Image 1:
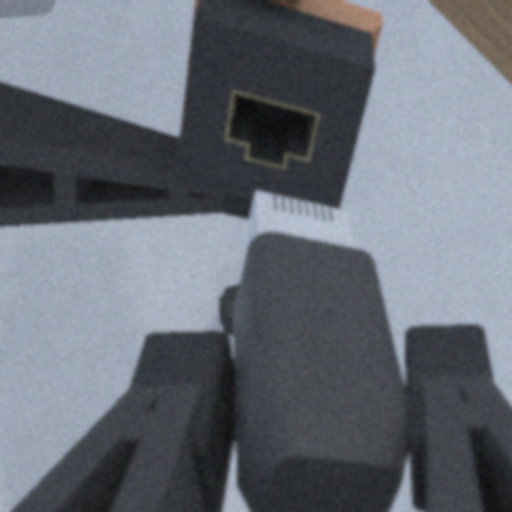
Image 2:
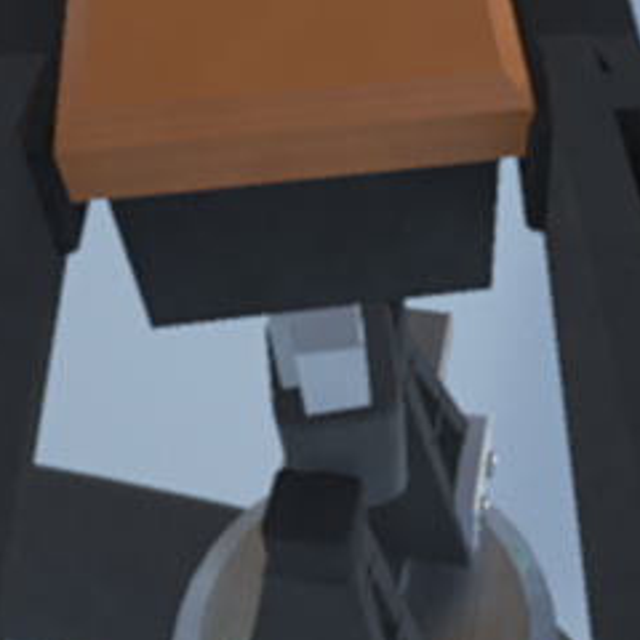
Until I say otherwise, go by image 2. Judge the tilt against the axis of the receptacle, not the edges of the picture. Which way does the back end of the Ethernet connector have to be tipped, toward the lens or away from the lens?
Toward the lens
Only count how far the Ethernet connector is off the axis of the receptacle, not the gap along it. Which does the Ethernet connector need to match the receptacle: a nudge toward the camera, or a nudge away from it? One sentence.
It needs a nudge toward the camera.
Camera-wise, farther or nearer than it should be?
Farther
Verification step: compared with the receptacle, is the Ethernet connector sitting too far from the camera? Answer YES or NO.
YES
